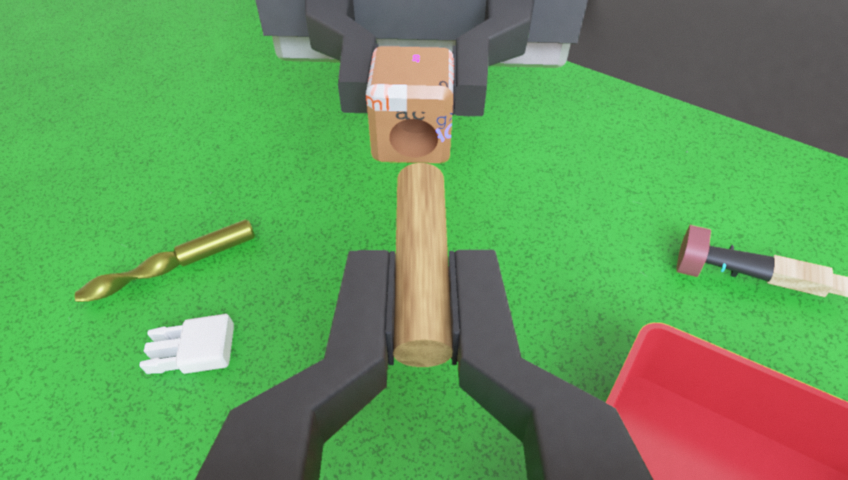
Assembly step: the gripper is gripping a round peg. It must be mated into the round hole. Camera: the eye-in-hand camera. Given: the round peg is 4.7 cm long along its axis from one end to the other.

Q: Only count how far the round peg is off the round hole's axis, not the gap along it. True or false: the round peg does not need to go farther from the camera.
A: False
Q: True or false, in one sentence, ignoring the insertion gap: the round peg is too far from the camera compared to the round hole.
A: False, it is not too far from the camera.
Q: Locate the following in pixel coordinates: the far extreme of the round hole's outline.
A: [412, 157]
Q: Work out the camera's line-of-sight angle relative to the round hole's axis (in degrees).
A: 39.3°
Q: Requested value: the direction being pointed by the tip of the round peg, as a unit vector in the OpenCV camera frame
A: [-0.01, -0.78, 0.62]
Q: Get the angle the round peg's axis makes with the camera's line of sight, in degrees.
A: 44.9°
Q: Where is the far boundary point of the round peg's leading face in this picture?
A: [419, 196]
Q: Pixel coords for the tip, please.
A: [420, 180]
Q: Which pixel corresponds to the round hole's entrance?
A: [413, 138]
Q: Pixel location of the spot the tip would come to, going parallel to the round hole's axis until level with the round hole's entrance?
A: [423, 120]
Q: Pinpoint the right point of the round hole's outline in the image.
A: [438, 140]
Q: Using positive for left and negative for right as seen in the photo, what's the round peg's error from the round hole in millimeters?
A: -2.5 mm
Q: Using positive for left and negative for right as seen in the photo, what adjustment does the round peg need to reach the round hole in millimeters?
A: +2.5 mm
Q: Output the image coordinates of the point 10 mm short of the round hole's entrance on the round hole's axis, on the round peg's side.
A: [412, 162]
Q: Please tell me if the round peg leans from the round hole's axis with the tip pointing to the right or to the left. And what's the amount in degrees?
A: Left, 2.9°
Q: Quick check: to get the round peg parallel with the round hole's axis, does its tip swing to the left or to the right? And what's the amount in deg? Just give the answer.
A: Right, 2.9°
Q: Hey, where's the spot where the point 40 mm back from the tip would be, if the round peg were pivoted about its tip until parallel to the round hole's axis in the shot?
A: [412, 318]
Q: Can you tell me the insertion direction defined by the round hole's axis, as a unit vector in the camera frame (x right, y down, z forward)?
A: [0.04, -0.77, 0.64]
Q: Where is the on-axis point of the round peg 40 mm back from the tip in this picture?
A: [422, 320]
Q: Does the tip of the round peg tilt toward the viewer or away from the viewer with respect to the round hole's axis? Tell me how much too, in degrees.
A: Toward, 1.2°
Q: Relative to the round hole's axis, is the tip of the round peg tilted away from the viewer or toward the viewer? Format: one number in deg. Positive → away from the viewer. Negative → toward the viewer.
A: -1.2
